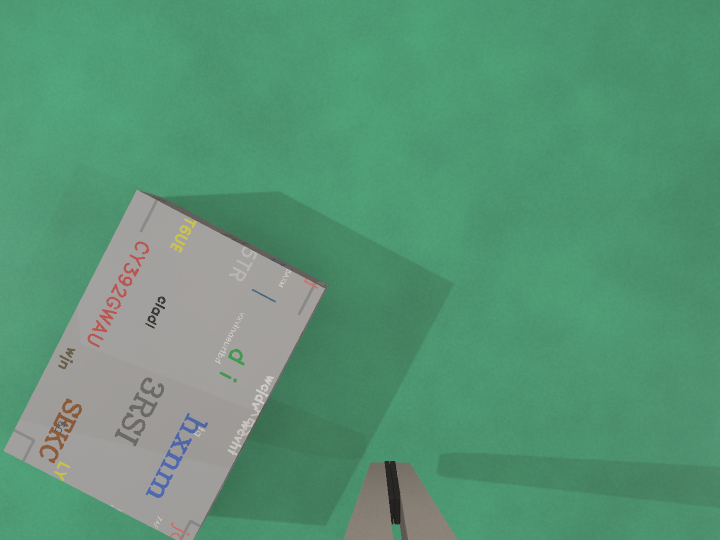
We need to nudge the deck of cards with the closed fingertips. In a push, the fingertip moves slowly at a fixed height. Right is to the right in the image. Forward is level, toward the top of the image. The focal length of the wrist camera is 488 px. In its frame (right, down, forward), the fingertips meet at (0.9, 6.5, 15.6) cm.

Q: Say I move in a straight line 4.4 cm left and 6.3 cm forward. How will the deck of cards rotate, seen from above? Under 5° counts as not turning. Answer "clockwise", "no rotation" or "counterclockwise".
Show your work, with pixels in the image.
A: The push goes from (389, 472) to (251, 274).
In the image, it goes mostly up.
The center of mass is at (174, 363).
The push's line passes right of the center of mass.
Pushing up, right of the center of mass, turns it counterclockwise.
Answer: counterclockwise

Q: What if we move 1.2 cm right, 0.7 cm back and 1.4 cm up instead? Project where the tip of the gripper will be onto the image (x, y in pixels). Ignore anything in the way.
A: (435, 517)

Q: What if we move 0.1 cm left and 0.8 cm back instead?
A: (387, 498)
